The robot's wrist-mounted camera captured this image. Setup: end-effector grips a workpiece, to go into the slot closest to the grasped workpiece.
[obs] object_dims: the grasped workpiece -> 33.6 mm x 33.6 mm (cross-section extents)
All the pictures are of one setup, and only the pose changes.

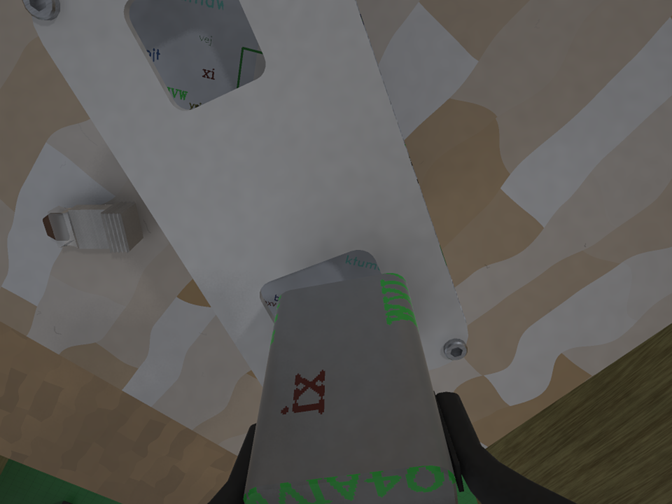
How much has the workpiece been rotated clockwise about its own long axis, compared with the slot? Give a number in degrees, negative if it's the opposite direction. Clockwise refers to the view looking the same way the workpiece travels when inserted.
+11
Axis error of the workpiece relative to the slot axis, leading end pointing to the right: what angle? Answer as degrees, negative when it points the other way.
0
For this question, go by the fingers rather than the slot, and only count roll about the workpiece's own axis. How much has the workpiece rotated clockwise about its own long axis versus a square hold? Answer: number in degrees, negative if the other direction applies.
0
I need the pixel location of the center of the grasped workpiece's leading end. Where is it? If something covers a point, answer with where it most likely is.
[350, 329]
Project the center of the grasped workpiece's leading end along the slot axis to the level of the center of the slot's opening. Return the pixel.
[349, 312]
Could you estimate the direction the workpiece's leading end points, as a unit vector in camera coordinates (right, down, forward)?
[0.00, -0.53, 0.85]

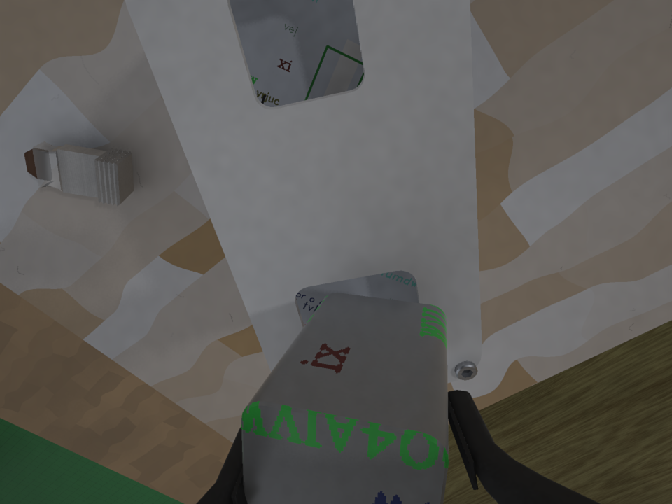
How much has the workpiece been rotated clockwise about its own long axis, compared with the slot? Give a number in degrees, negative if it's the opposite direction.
+12
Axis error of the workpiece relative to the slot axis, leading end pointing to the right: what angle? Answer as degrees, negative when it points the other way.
+13
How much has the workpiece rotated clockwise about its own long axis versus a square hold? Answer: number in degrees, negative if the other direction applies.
+14
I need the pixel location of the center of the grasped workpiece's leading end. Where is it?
[379, 354]
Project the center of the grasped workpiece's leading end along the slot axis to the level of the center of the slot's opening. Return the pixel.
[375, 328]
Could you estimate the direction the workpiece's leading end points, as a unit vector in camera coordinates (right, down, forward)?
[0.25, -0.27, 0.93]

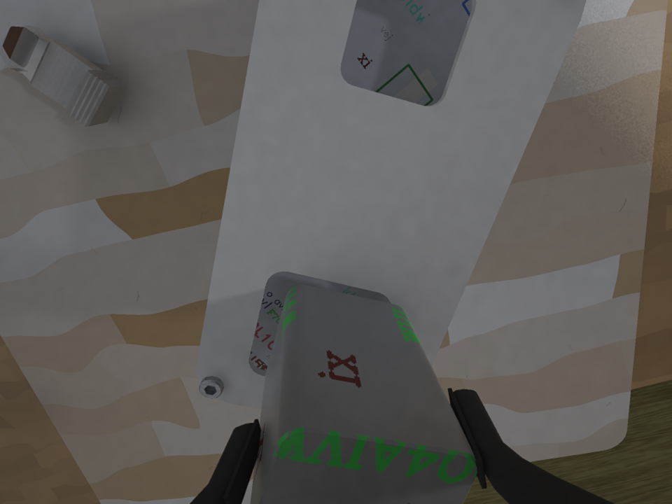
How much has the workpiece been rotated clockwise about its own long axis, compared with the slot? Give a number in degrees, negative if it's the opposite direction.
+1
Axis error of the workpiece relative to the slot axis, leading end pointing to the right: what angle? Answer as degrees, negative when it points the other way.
-3
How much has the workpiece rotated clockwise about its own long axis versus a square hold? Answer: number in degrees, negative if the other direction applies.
+28
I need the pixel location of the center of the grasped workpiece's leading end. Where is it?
[334, 347]
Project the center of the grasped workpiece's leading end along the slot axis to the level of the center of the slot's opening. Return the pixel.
[334, 341]
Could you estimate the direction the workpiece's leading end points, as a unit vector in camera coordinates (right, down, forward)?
[-0.08, -0.36, 0.93]

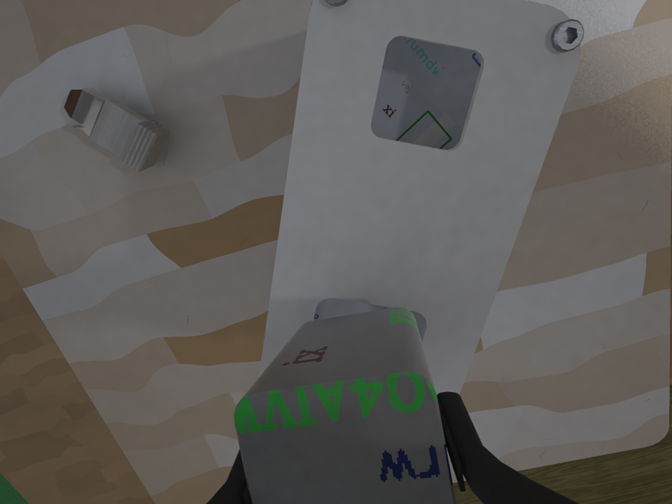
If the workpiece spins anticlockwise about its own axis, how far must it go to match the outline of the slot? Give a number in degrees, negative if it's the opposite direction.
-22
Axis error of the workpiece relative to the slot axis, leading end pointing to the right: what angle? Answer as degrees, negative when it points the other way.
+5
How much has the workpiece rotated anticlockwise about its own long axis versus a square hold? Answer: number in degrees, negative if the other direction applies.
0
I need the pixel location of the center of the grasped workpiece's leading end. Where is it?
[363, 372]
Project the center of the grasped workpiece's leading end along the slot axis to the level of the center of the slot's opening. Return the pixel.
[361, 340]
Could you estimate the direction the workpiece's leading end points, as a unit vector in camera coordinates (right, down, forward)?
[0.13, -0.08, 0.99]

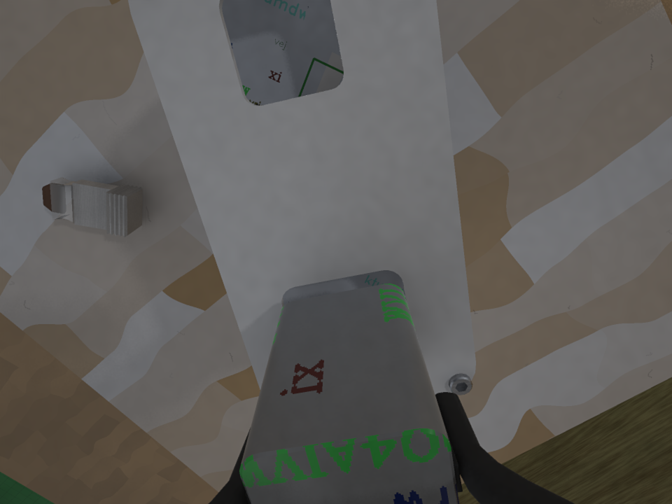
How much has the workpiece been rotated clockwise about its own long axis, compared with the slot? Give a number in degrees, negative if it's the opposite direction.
0
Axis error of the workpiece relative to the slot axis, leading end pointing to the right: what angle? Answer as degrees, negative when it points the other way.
0
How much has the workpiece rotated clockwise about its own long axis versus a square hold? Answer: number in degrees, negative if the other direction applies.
0
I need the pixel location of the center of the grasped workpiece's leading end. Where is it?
[351, 344]
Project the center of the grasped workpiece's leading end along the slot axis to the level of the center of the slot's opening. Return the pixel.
[350, 331]
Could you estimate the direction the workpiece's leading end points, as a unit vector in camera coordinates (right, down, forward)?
[0.02, -0.37, 0.93]

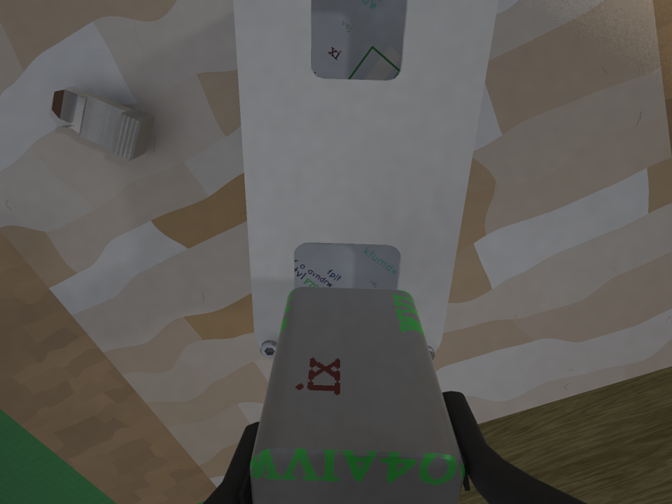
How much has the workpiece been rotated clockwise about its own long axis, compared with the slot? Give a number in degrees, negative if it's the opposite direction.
0
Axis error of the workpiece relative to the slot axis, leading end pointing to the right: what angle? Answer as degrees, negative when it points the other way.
0
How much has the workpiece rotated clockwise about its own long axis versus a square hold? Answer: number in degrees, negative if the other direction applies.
+14
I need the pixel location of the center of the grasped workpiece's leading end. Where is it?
[348, 340]
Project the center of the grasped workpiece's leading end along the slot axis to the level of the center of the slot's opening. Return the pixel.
[347, 290]
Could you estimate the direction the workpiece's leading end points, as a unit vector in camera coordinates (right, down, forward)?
[0.02, -0.42, 0.91]

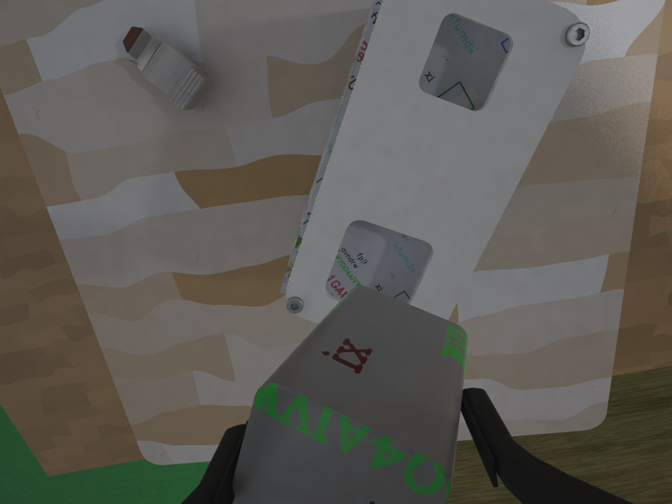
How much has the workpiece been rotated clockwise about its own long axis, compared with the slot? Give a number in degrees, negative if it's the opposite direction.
-4
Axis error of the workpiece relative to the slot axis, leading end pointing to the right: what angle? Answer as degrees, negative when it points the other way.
+17
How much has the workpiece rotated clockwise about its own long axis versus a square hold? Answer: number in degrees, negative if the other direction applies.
+29
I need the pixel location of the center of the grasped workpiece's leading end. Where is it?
[390, 356]
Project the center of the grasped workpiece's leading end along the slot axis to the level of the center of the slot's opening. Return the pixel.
[375, 276]
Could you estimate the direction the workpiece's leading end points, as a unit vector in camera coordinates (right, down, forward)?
[0.34, -0.25, 0.91]

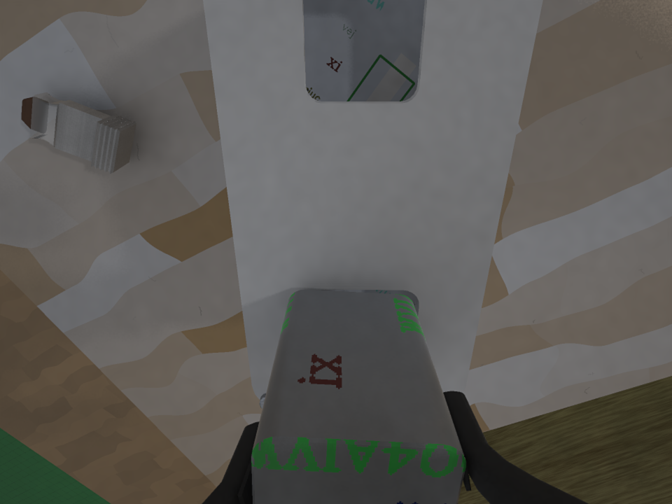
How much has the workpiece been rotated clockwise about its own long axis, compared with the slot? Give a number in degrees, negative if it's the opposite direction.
+3
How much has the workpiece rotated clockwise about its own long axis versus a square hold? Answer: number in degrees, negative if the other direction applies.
+15
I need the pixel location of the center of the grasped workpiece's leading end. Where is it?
[348, 345]
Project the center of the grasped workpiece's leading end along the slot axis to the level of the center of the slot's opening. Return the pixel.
[347, 333]
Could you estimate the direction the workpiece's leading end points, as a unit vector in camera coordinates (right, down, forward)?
[0.02, -0.37, 0.93]
